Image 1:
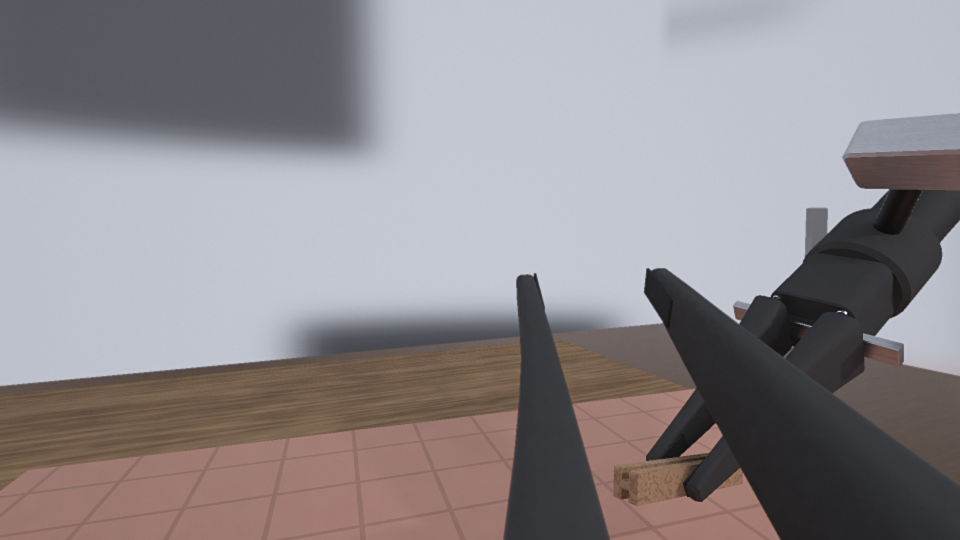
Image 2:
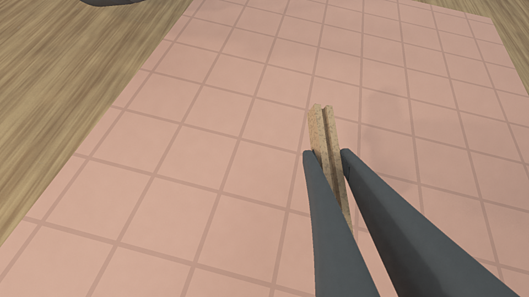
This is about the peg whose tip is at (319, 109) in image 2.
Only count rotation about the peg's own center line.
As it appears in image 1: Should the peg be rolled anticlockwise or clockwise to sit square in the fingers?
Clockwise
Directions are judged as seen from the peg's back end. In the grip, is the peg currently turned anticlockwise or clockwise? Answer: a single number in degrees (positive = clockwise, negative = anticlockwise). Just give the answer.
15
